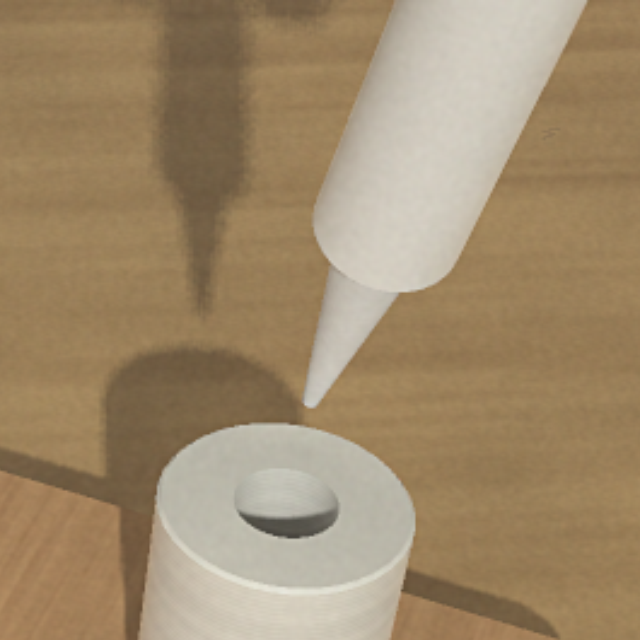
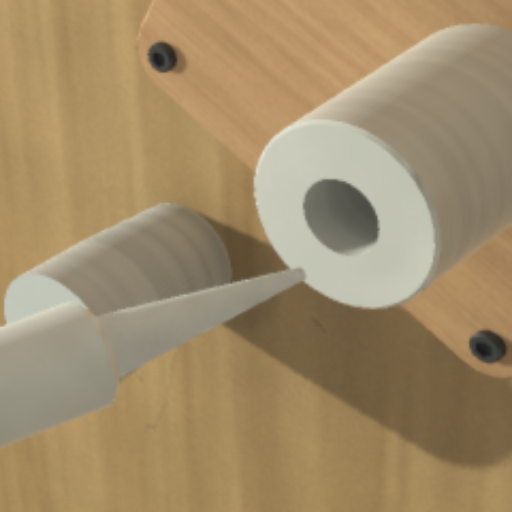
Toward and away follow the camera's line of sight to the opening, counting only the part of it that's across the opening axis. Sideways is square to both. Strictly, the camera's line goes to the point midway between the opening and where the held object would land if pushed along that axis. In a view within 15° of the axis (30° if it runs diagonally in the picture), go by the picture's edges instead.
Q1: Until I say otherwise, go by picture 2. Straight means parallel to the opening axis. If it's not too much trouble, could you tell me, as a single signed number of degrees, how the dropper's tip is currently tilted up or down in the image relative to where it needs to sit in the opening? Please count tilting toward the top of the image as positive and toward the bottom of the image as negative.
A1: -13°

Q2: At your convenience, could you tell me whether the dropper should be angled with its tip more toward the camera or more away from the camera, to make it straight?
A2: Away

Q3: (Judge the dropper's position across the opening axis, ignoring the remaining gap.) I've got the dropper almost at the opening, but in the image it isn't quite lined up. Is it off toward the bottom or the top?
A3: bottom

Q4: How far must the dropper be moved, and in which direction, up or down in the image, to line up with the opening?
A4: 2.4 mm up
